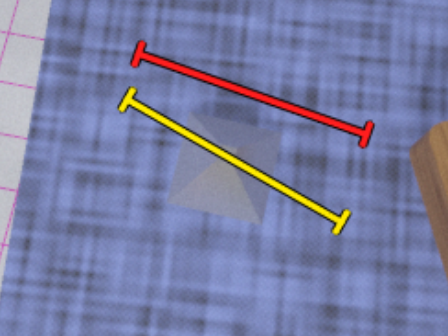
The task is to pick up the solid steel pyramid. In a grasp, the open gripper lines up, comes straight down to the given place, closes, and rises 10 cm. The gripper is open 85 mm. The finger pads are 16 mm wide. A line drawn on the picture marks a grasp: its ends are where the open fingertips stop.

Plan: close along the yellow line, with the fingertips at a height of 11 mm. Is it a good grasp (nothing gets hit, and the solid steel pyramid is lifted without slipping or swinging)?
No
